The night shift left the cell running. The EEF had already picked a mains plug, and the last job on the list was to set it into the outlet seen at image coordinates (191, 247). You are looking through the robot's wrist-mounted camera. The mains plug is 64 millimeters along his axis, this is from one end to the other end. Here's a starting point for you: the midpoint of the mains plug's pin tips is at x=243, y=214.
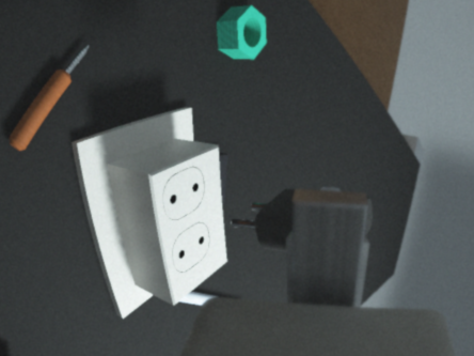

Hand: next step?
Swing the mains plug's rear end 8° toward the bottom of the picture and 5° further from the camera, pivoting on its tip. Twist it 3° clockwise, as seen from its rear end. Move the mains plug 0.0268 m toward the bottom of the picture and 0.0217 m further from the camera. Then push it straight in.
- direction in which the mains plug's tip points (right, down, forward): [-0.90, -0.09, 0.42]
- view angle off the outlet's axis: 52°
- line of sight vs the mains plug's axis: 54°
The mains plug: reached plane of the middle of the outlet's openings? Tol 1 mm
no
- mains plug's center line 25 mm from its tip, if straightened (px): x=285, y=226
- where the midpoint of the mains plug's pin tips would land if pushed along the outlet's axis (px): x=184, y=197
